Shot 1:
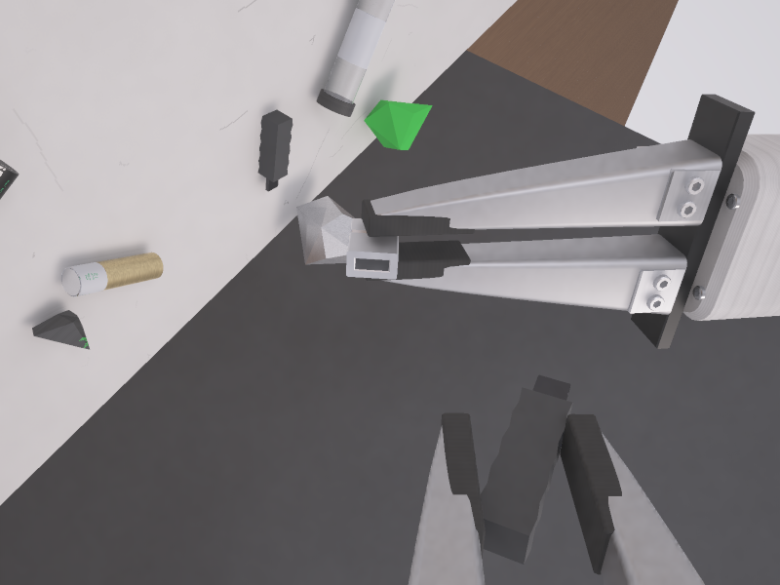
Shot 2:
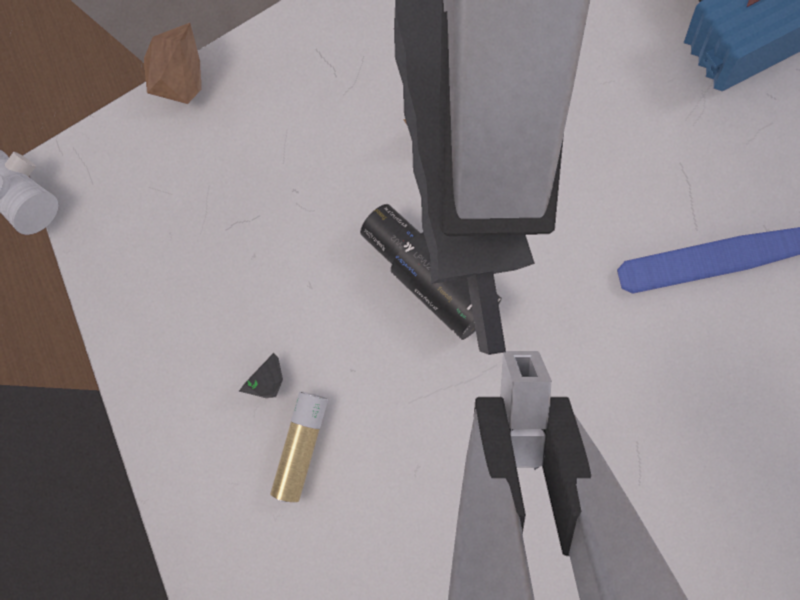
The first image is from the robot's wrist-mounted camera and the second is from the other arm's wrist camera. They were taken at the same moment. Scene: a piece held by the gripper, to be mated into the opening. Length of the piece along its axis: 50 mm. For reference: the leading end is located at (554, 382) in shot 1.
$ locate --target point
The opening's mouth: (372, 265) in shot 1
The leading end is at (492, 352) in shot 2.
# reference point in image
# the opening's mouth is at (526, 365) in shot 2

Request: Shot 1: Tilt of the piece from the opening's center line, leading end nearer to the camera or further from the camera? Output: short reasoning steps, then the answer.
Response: If it were straight, the piece would be seen about 42° from end-on
It's seen about 46° from end-on
Its rear end leans 46 - 42 = 4° further from the camera, so its leading end points nearer to the camera
=> nearer

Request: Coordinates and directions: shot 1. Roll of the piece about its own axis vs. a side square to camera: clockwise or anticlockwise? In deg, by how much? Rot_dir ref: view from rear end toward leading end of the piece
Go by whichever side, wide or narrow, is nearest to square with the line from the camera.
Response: 5 degrees anticlockwise

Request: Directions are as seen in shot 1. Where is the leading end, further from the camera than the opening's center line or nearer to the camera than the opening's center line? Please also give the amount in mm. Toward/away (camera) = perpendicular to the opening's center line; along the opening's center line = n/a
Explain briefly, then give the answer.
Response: Shot 1: leading end at (554, 382), opening at (372, 265)
Shot 2: leading end at (492, 352), opening at (526, 365)
Let g be the gap along the axis, d the offset away from shot 1's camera, and s the offset to the right in shot 1
s ≈ 45.9 mm
In shot 1 it looks 27.4 mm out along the axis: 0.49 g + 0.84 d - 0.22 s = 27.4
In shot 2 it looks 1.4 mm out along the axis: 0.89 g - 0.2 d - 0.42 s = 1.4
Solving: g = 29.4 mm, d = 27.5 mm
=> 27.5 mm further

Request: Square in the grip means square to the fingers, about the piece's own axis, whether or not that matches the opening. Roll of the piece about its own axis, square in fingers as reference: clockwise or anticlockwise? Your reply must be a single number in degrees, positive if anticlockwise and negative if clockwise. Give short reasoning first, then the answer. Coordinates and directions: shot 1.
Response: Across its leading end, its midline runs from (538, 377) to (569, 386)
Square in the fingers, that would run from (538, 377) to (569, 387)
So it's rolled about 2° anticlockwise
=> +2

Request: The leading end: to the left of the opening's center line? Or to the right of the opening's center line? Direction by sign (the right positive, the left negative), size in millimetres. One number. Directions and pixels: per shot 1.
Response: +45.9

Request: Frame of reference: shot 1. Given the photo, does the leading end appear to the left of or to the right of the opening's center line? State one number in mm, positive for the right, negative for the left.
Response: +45.9
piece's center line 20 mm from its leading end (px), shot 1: (534, 437)
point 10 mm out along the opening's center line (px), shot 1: (370, 282)
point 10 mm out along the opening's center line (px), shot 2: (529, 326)
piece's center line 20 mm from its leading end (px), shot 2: (469, 211)
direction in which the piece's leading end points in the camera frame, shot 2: [0.16, 0.99, -0.02]
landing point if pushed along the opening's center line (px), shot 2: (482, 519)
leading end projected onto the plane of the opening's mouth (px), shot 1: (534, 320)

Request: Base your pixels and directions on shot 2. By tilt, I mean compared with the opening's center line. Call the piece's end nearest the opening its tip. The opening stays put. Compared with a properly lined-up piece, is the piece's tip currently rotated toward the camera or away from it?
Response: The tip is rotated 21° toward the camera.

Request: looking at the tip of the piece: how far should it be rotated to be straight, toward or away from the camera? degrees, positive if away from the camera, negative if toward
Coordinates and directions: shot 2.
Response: +21°

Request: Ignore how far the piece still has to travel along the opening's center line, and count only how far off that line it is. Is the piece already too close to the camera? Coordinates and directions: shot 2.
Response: Yes

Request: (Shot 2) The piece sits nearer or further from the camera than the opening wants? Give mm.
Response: Nearer, 53.1 mm.
